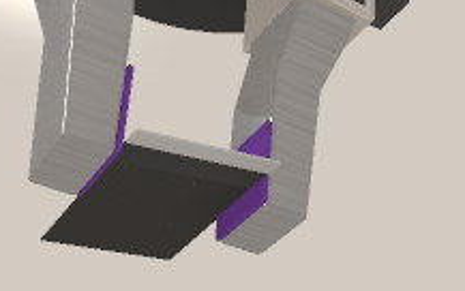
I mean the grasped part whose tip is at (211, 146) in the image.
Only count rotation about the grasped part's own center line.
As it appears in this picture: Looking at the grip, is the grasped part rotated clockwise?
No

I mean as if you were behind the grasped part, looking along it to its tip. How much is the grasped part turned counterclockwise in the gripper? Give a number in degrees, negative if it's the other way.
-8.6

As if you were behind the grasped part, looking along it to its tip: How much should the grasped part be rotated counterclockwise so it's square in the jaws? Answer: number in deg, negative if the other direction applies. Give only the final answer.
8.6

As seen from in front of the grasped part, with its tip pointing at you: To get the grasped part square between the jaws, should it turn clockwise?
Yes
